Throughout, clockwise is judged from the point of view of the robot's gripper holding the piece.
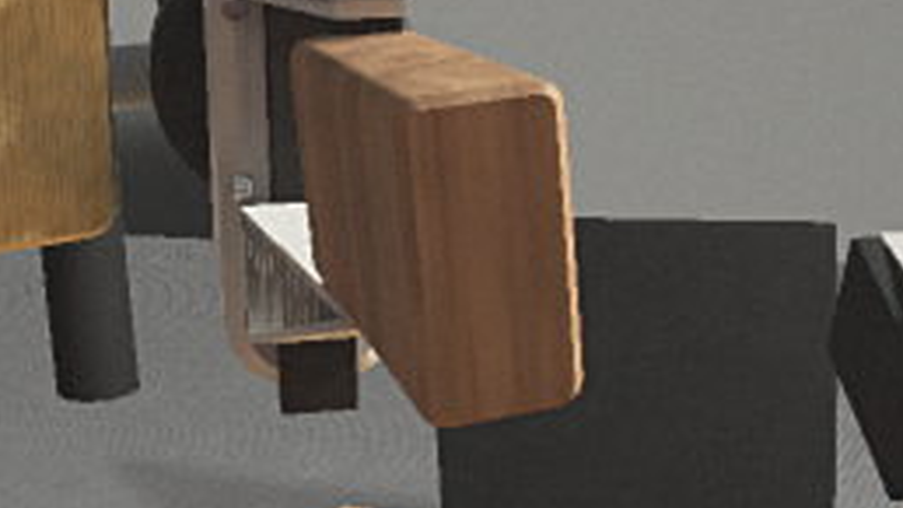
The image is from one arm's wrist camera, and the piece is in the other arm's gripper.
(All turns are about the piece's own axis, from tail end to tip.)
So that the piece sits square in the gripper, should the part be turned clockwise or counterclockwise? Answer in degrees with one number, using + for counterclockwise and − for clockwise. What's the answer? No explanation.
4
